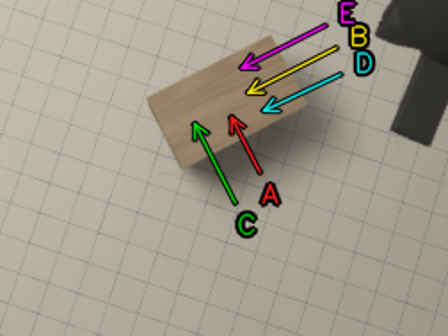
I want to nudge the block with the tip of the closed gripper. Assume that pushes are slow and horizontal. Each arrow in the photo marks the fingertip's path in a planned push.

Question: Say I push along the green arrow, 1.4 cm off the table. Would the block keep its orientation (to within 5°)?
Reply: No.
